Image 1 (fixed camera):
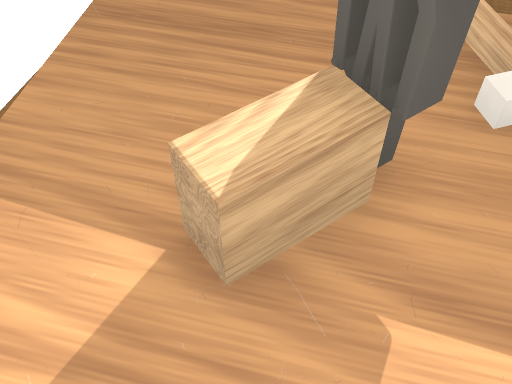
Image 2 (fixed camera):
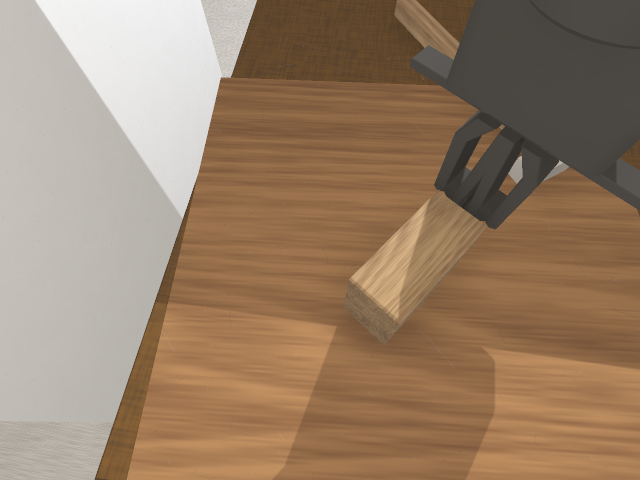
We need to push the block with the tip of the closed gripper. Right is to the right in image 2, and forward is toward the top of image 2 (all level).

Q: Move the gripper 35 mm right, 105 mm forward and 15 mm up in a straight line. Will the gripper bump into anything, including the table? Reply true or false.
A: false
